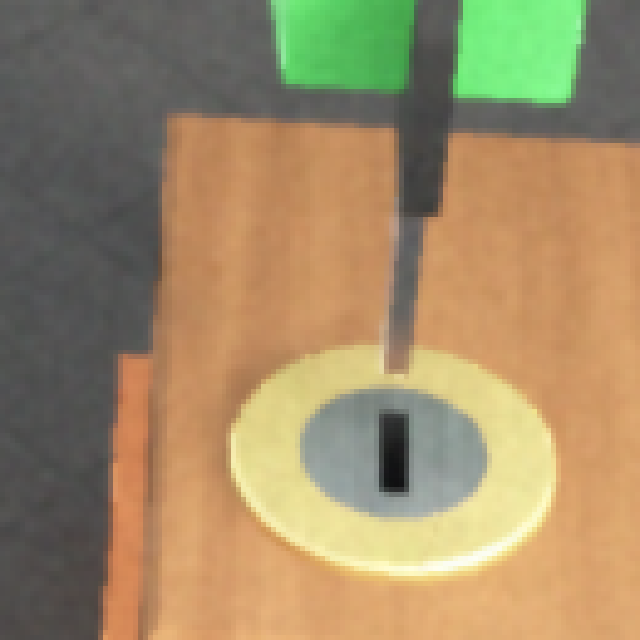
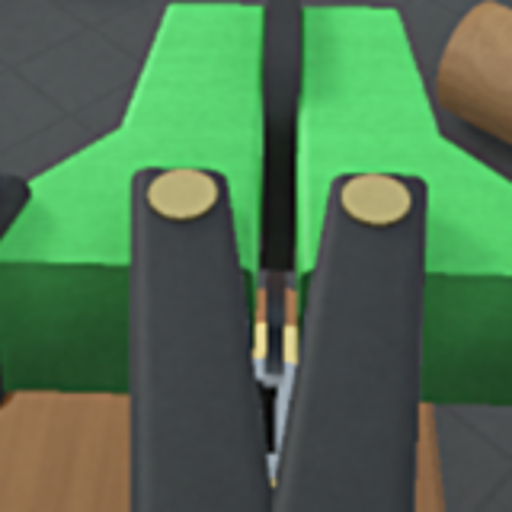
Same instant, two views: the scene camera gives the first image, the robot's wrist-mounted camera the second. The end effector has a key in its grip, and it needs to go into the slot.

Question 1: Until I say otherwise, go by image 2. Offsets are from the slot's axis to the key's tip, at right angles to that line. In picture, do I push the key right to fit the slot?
No
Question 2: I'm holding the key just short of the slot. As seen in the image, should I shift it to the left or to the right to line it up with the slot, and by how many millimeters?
To the left, 1 mm
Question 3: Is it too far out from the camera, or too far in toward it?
Too far in toward the camera, 1 mm.
